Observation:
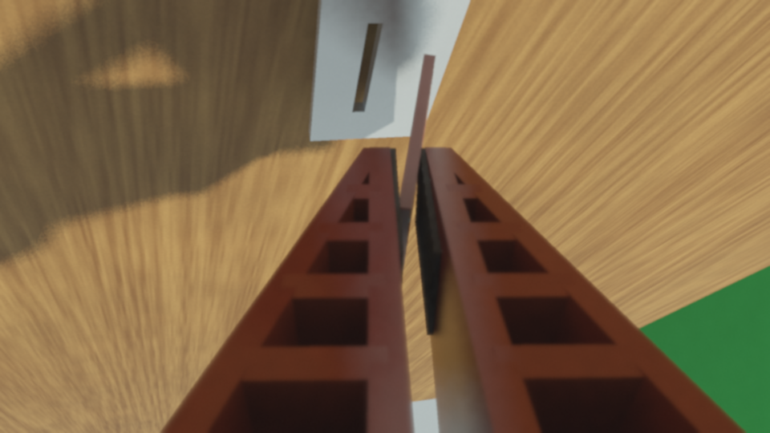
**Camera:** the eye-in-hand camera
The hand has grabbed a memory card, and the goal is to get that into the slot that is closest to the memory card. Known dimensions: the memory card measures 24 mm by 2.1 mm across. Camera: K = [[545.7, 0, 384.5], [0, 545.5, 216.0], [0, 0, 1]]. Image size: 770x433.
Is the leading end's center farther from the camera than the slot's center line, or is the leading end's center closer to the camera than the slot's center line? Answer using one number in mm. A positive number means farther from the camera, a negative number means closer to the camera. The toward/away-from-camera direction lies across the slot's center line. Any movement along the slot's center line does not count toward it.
2

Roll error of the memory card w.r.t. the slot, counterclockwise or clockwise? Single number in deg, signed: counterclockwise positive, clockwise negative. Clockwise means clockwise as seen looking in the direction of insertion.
8

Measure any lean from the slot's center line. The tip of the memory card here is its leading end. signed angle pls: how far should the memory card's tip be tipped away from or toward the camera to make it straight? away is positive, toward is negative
-5°

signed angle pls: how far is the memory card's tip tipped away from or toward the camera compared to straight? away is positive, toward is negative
+5°

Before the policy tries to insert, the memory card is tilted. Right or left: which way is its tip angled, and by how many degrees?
Right, 19 degrees

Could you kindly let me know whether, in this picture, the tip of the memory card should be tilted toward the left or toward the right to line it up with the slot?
The tip should be tilted toward the left.

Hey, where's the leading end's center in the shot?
(424, 98)

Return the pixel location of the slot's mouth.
(366, 71)

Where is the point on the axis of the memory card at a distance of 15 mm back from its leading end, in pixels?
(414, 161)

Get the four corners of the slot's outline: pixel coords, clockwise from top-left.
(367, 23), (382, 23), (364, 111), (352, 112)

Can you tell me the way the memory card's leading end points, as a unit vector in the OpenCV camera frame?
[0.16, -0.87, 0.48]

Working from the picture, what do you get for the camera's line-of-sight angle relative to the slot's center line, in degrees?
48

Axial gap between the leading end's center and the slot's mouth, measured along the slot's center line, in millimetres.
9 mm

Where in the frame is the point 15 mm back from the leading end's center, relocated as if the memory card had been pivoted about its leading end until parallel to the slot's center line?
(442, 161)

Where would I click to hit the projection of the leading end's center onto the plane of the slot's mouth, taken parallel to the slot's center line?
(414, 65)
